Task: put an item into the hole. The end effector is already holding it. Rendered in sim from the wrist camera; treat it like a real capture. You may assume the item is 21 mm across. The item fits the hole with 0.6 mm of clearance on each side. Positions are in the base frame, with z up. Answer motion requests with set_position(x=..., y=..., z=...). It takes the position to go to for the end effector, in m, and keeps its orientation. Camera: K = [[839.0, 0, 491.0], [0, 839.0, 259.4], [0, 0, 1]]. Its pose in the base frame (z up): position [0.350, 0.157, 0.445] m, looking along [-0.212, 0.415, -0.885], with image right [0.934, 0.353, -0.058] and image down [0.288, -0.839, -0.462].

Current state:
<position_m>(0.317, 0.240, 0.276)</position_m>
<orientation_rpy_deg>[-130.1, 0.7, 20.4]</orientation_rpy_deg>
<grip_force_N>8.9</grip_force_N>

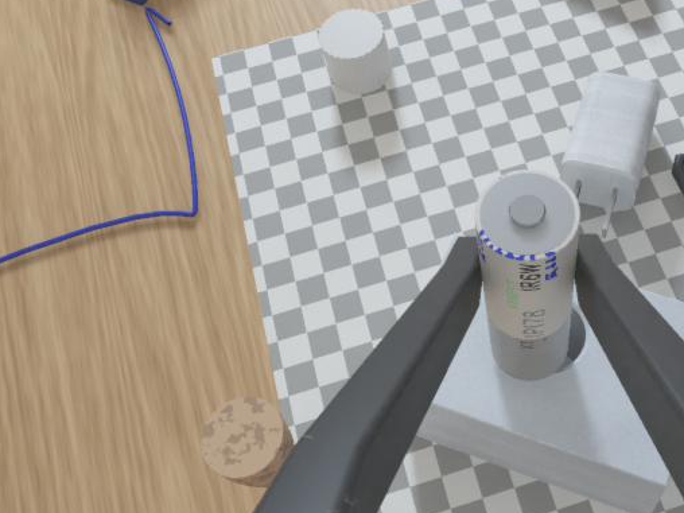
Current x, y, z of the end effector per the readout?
(0.317, 0.240, 0.276)
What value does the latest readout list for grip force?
8.9 N
